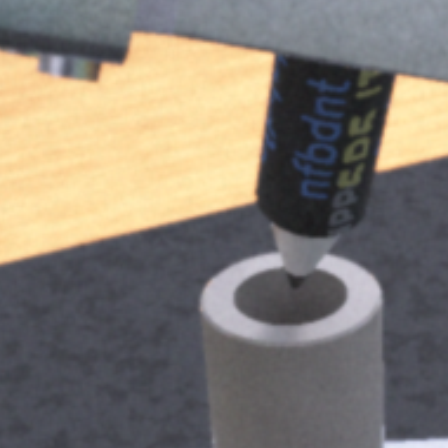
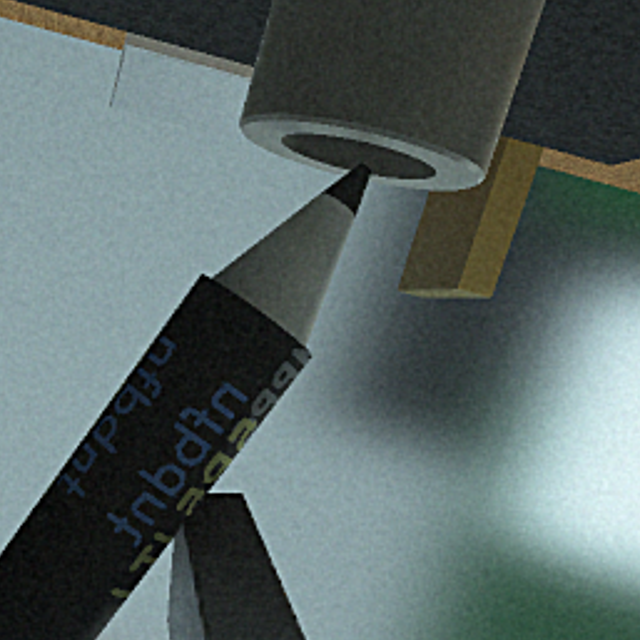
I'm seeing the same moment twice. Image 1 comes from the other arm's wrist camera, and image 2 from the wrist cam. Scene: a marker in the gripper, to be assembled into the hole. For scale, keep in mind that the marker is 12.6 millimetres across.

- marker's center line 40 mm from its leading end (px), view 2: (97, 530)
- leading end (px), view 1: (295, 284)

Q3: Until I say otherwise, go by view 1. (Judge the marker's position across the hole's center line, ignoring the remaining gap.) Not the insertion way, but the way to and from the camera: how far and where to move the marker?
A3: 1.6 mm closer to the camera

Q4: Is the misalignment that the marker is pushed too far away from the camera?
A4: Yes

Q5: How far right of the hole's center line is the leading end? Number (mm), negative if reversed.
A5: 0.6

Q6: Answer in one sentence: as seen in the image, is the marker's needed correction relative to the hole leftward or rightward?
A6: Its needed correction is leftward.
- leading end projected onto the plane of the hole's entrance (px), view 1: (295, 287)
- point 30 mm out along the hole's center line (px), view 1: (277, 54)

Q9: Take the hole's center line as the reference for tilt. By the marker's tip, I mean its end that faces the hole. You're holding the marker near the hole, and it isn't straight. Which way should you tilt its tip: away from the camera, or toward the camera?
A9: toward

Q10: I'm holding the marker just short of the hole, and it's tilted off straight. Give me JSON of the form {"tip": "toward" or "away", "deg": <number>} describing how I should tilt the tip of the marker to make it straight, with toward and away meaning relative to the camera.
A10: {"tip": "toward", "deg": 19}
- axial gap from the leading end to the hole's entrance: 0.4 mm
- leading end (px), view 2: (366, 167)
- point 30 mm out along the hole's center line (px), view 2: (254, 490)

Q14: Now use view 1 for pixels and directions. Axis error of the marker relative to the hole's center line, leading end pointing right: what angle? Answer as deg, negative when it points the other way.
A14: -9

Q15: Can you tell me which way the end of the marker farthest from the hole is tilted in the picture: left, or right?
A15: Right
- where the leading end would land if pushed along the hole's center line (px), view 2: (367, 163)
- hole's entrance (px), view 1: (290, 295)
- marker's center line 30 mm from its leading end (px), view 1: (329, 98)
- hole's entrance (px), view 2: (357, 157)
